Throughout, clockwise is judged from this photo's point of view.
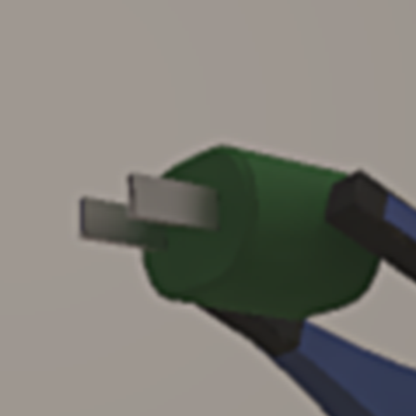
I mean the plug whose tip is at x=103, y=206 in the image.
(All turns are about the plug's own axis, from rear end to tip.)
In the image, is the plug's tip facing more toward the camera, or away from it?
toward
